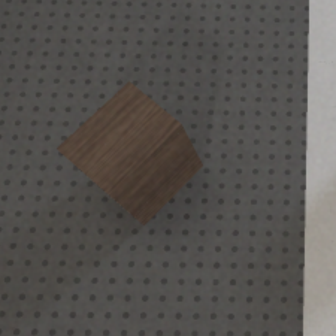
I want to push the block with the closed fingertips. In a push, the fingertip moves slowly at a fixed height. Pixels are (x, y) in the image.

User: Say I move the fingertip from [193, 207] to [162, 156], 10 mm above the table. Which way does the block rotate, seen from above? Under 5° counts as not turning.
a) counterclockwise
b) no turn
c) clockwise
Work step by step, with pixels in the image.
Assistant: In the image, it goes mostly up.
The center of mass is at [137, 158]. Projected to the push's height, it's at [146, 169].
The push's line passes right of the center of mass.
Pushing up, right of the center of mass, turns it counterclockwise.
Answer: a
